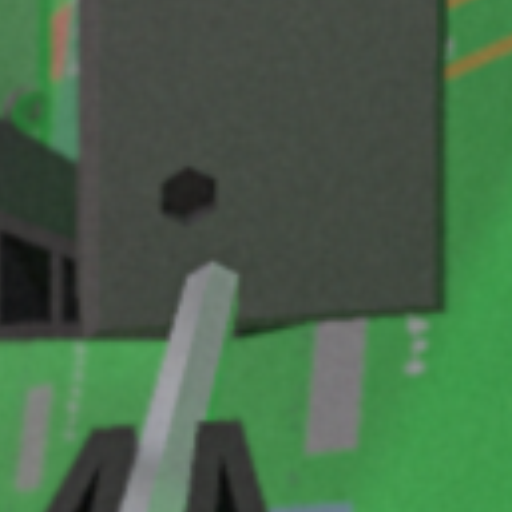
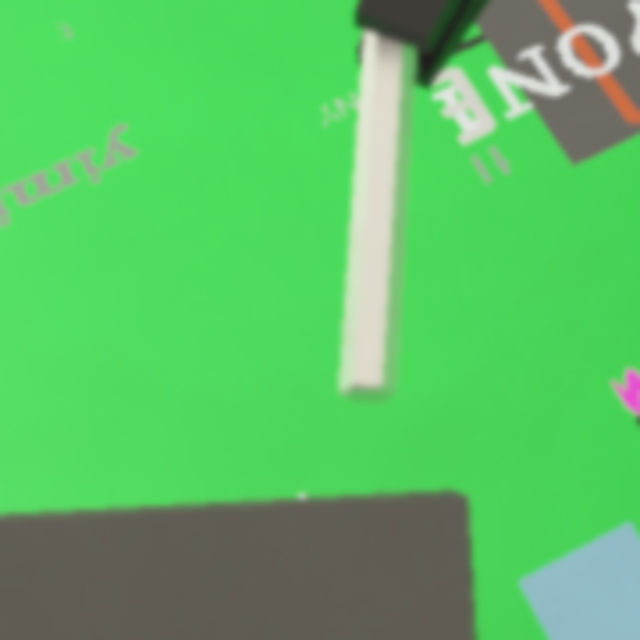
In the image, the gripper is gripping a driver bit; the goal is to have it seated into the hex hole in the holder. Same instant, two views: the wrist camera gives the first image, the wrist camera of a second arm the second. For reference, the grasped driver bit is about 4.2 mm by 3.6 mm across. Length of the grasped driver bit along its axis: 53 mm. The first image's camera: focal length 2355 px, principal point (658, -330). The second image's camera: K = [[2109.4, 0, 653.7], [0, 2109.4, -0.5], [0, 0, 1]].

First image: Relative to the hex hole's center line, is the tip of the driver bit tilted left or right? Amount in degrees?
right, 11°

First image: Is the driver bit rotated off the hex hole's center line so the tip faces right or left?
right

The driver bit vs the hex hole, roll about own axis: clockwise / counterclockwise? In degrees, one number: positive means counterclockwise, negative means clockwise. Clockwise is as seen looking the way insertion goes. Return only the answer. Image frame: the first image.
2

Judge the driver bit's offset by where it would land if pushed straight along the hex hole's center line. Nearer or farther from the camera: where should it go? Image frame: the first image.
nearer

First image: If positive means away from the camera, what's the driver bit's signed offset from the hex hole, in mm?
+4 mm
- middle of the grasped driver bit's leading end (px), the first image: (213, 288)
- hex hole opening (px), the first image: (188, 196)
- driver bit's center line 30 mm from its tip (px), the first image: (167, 469)
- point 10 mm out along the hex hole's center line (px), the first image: (198, 231)
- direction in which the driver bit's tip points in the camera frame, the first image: [-0.09, -0.11, 0.99]
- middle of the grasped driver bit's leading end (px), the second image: (367, 396)
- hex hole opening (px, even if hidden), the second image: (309, 542)
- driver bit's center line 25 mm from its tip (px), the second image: (387, 90)
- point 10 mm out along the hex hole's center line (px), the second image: (313, 412)
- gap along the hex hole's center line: 0.012 m
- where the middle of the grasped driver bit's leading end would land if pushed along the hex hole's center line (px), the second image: (366, 545)
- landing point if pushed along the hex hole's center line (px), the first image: (200, 244)
